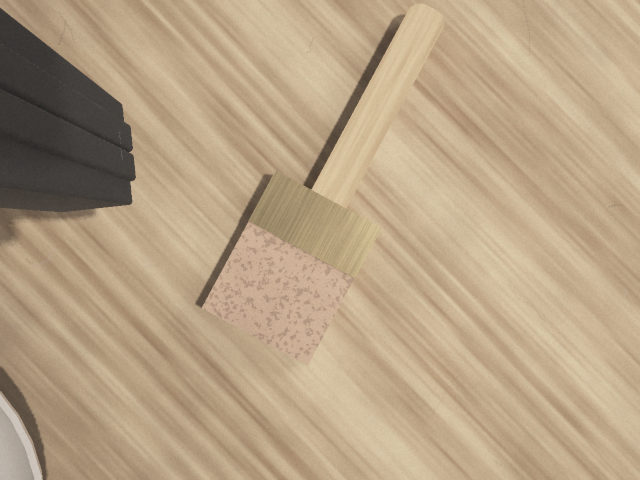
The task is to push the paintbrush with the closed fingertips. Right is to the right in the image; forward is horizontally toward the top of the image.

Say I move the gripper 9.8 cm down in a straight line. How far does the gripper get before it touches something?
All the way
